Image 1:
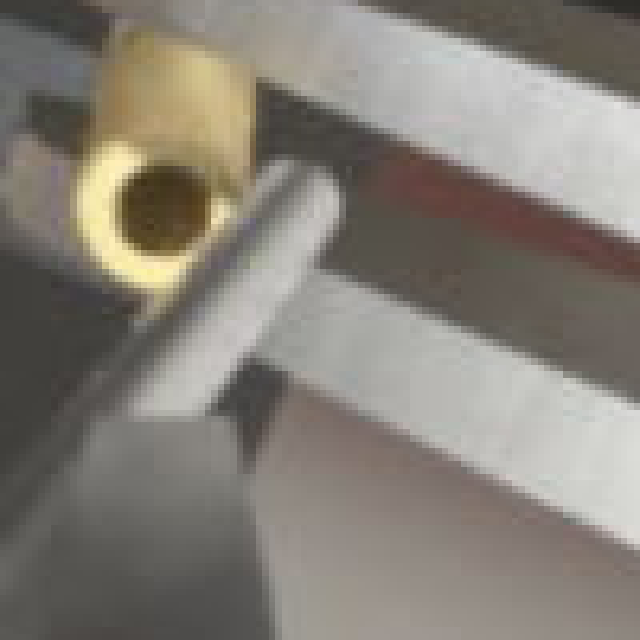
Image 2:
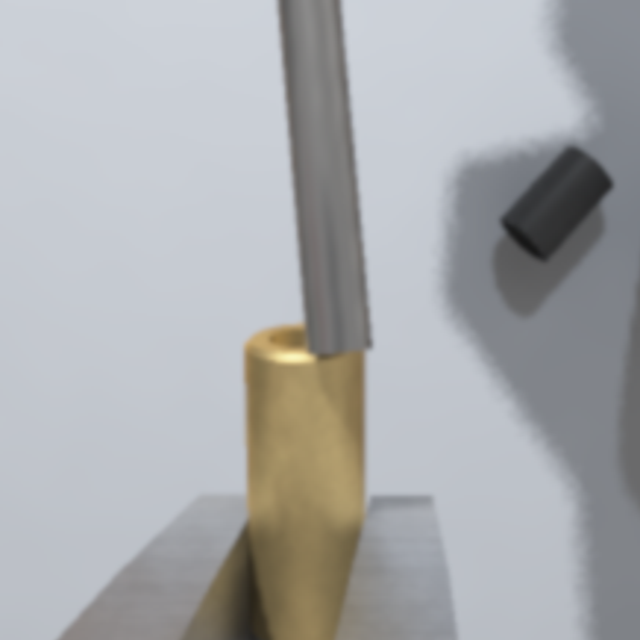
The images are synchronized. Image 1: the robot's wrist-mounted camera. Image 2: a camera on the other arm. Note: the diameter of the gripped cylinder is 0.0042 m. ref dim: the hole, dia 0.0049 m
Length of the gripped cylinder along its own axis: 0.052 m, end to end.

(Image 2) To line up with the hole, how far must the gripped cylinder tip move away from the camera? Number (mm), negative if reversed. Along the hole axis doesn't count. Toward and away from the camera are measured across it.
5.9
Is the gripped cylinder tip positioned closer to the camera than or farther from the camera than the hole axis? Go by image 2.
Closer
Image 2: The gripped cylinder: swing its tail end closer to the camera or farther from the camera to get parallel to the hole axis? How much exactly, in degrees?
15.5° closer
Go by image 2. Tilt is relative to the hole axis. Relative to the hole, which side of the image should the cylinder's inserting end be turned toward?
Left
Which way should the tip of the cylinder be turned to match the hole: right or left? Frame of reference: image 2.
Left
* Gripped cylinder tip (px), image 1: (296, 203)
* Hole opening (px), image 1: (161, 211)
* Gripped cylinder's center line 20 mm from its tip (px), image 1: (161, 377)
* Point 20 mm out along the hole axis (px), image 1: (141, 393)
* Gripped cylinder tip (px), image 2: (339, 351)
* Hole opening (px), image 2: (304, 337)
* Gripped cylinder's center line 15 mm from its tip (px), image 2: (319, 120)
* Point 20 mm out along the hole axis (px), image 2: (300, 44)
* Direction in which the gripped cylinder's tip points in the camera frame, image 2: [0.10, 0.99, -0.11]
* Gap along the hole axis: 0.7 mm
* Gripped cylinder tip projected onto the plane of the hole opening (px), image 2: (340, 362)
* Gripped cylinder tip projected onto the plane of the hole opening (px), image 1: (296, 197)
